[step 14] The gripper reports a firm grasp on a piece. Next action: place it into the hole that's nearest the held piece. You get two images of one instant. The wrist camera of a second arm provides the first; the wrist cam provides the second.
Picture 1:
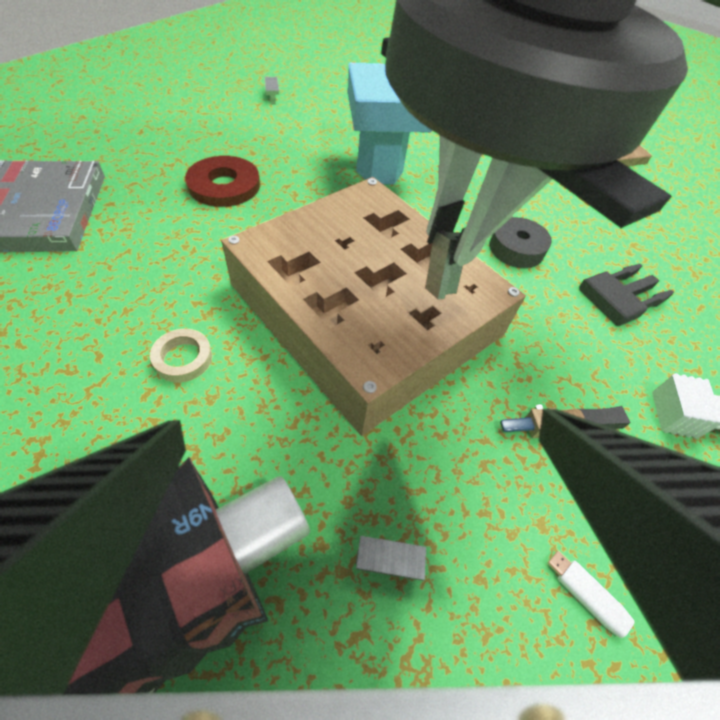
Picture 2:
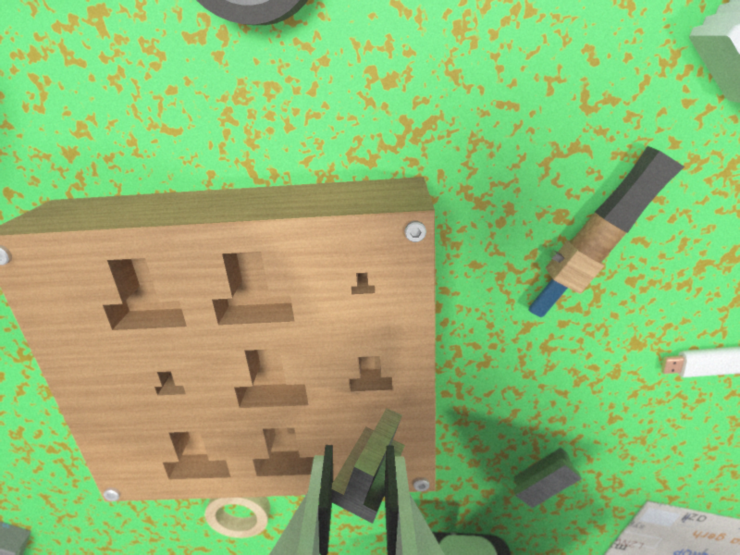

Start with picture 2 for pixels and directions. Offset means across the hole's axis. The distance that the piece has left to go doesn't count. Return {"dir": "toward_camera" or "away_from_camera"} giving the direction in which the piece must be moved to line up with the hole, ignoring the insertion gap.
{"dir": "toward_camera"}
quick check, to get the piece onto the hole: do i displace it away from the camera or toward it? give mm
toward the camera, 1.5 mm
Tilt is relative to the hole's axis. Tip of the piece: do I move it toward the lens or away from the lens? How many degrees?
Toward the lens, 13.1°
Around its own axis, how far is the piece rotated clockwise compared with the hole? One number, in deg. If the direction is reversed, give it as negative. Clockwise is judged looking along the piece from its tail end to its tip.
19.2
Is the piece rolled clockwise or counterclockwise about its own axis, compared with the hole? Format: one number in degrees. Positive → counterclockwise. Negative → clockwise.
-19.2
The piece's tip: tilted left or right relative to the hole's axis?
Right
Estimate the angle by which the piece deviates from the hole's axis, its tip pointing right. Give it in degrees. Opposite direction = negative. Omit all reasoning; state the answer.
16.6
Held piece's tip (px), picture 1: [442, 292]
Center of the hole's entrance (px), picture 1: [427, 315]
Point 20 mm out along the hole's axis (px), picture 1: [436, 287]
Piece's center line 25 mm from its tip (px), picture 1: [453, 239]
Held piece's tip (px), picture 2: [387, 428]
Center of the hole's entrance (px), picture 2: [370, 374]
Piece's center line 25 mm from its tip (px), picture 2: [359, 484]
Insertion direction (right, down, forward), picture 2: [0.02, -0.46, 0.89]
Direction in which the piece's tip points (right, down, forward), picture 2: [0.30, -0.23, 0.92]
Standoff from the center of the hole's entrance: 0.0223 m
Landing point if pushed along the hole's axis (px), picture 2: [386, 378]
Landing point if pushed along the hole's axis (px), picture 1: [432, 323]
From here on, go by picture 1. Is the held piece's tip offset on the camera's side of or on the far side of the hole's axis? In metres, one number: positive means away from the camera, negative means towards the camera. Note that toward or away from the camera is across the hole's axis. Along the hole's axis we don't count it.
-0.0044
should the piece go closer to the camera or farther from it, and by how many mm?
farther from the camera, 4.4 mm
